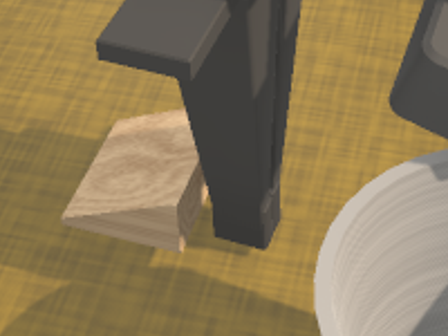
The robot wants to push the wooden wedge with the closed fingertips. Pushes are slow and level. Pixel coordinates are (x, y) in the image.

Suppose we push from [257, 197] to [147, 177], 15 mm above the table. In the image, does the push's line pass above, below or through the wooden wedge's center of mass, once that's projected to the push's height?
Below it

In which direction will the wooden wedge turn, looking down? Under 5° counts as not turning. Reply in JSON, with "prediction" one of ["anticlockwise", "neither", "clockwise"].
{"prediction": "clockwise"}
